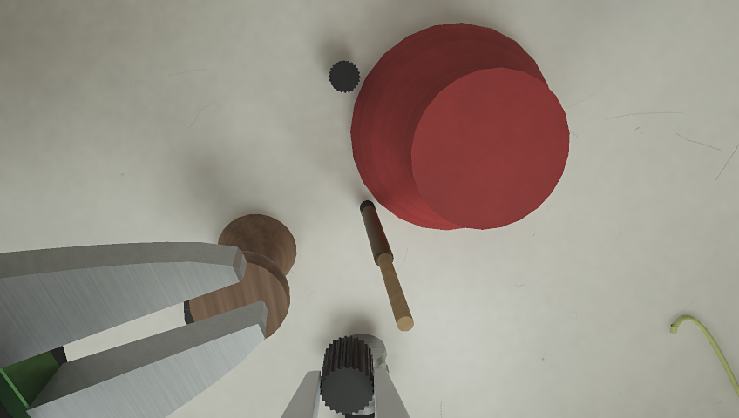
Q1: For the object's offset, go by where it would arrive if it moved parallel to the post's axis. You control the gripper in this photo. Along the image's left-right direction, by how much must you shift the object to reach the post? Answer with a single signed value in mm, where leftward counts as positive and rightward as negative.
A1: -20.5 mm
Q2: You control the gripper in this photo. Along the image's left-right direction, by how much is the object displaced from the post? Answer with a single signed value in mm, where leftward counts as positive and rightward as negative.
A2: +20.5 mm
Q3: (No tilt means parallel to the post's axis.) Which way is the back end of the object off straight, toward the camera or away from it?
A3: Toward the camera, by 6°.
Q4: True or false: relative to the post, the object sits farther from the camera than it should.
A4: True
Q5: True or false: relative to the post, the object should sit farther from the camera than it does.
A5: False
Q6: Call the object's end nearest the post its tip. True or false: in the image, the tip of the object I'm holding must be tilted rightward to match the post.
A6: False
